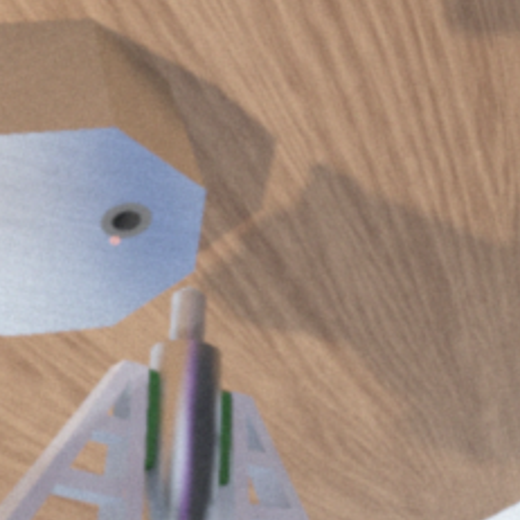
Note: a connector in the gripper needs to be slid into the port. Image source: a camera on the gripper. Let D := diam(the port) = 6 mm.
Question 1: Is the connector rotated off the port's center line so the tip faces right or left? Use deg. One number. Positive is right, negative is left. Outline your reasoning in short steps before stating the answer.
Tip at [190, 293]
30 mm back along its center line: [180, 470]
If it were straight, that would be at [239, 458]
The difference has a component of 60.8 px left
At about 7.2 px/mm, that's 60.8 / 7.2 = 8.4 mm
Its back end leans asin(8.4 / 30) = 16° that way, so its tip points right
Answer: 16
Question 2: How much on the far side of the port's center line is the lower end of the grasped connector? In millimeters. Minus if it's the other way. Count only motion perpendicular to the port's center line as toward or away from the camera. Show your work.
Tip at [190, 293], port at [126, 220]
Gap along the axis ≈ 26.7 mm
Pushed straight in, it lands at [157, 179]
Its miss has a component of 32.7 px towards the camera
Scale that way ≈ 3.48 px/mm
Offset = 32.7 / 3.48 = 9.4 mm
Answer: -9.4
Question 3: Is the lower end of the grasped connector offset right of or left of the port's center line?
right
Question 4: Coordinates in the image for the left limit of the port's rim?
[111, 224]
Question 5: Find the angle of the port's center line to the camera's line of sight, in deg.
49
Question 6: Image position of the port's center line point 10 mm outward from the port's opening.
[135, 259]
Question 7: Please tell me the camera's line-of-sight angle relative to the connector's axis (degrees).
61
